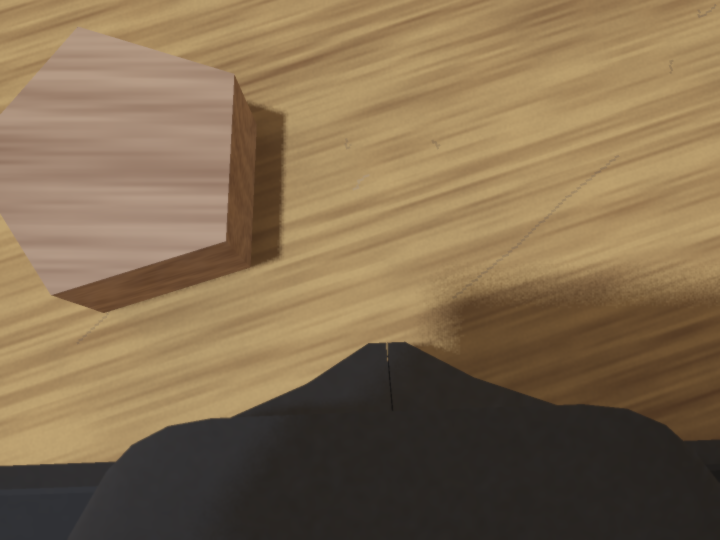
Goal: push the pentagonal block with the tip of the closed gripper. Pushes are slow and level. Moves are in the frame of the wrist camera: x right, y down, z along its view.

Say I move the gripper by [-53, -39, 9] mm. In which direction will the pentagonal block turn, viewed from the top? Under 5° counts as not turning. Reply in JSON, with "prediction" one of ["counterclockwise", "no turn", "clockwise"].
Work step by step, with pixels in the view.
The push goes from [387, 364] to [129, 171].
In the view, it goes mostly left.
The center of mass is at [133, 176]. Projected to the push's height, it's at [125, 169].
The push's line passes through the center of mass.
Pushing left, through the center of mass, slides it with almost no turn.
Answer: {"prediction": "no turn"}
